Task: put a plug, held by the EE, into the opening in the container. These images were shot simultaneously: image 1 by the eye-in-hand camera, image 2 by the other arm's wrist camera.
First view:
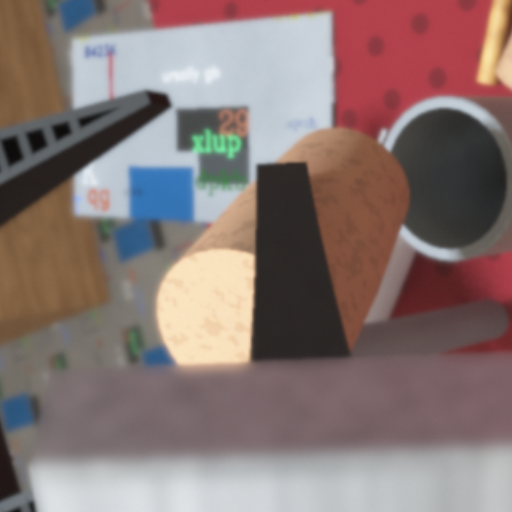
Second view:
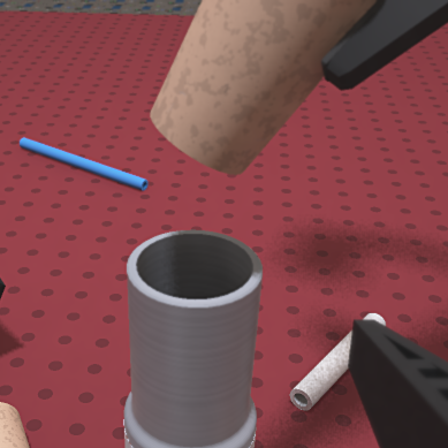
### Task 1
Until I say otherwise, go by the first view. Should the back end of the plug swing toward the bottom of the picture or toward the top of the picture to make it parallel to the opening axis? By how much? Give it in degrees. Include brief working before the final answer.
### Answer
Tip at (345, 186)
30 mm back along its center line: (268, 301)
If it were straight, that would be at (202, 198)
The difference has a component of 108.2 px toward the bottom of the picture
At about 7.91 px/mm, that's 108.2 / 7.91 = 13.7 mm
Its back end leans asin(13.7 / 30) = 27° that way, so its tip points toward the top of the picture
So: up, 27°
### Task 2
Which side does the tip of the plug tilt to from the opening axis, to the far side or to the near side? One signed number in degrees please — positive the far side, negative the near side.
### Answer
14
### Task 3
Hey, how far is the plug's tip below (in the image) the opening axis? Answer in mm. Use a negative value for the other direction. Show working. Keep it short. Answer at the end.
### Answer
Tip at (345, 186), opening at (444, 178)
Gap along the axis ≈ 26.3 mm
Pushed straight in, it lands at (444, 178)
Its miss has a component of 0.0 px toward the top of the picture
Scale that way ≈ 6.14 px/mm
Offset = 0.0 / 6.14 = 0.0 mm
So: 0.0
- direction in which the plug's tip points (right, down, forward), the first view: [0.39, -0.42, 0.82]
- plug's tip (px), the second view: (198, 140)
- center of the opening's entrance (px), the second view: (194, 264)
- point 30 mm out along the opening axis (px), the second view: (198, 120)
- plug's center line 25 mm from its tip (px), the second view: (280, 10)
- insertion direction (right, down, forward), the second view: [0.01, 0.82, 0.58]
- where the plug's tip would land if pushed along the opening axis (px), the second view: (194, 264)
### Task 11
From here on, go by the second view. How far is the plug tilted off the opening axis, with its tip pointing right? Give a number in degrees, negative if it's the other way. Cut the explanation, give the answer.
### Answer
-30
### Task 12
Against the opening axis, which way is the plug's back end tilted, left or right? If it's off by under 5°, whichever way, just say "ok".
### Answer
right
